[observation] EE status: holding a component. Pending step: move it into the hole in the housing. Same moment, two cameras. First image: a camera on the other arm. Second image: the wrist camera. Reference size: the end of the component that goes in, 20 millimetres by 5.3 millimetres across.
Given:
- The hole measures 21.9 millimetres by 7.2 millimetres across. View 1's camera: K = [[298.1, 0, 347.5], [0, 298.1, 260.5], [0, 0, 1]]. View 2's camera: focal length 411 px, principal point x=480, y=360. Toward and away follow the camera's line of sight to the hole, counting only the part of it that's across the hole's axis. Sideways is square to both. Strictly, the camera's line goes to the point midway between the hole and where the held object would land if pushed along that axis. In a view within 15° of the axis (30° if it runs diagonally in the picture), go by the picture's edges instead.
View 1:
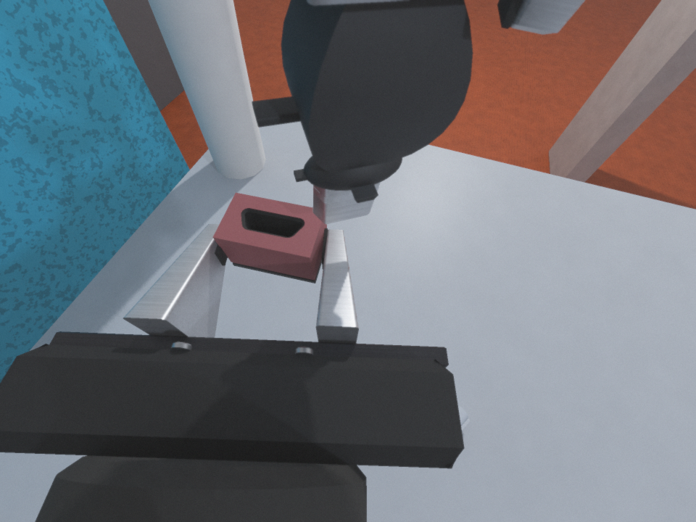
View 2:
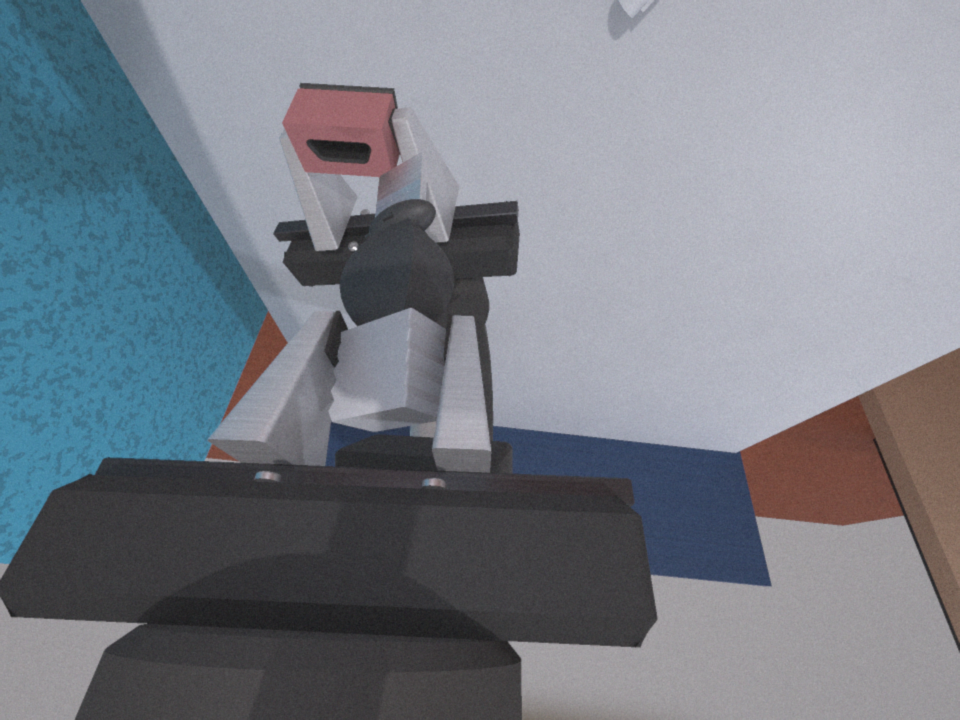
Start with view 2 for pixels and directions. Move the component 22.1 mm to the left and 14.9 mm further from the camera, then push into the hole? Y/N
No. Tilt the component's rear end 7° to the left, pivoting on its leading end. Twist it 31° clockwise, as seen from its rear end. Then make that move, and guide it straight in.
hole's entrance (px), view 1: x=270, y=223
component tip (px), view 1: x=344, y=213
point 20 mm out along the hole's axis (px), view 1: x=256, y=185
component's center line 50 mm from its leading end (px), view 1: x=375, y=58
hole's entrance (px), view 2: x=340, y=152
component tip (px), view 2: x=405, y=169
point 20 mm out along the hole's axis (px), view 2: x=326, y=191
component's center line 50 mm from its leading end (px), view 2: x=396, y=294
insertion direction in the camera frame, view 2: [0.10, -0.90, 0.42]
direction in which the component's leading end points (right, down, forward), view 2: [-0.01, -0.93, 0.38]
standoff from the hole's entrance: 10.2 mm
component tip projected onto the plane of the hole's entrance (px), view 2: x=410, y=148
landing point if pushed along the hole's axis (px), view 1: x=344, y=230
